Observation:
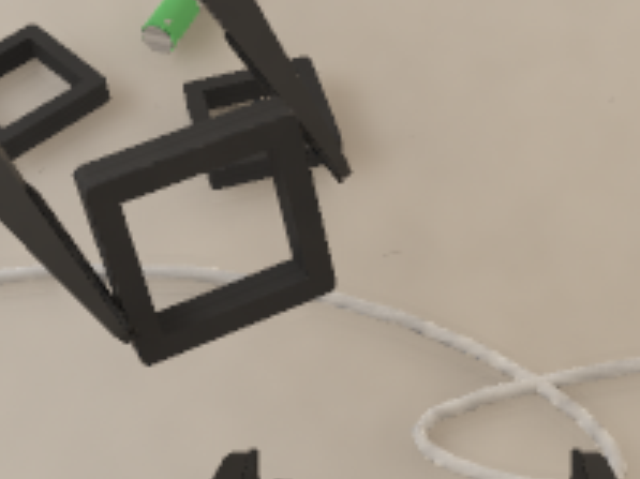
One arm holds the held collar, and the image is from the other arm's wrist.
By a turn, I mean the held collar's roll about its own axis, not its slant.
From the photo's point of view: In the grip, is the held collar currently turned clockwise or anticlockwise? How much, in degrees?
Clockwise, 20 degrees
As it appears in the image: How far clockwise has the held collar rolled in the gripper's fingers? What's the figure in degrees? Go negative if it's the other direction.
20
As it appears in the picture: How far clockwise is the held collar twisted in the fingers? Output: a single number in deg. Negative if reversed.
20
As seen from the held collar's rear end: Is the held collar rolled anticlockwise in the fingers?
Yes
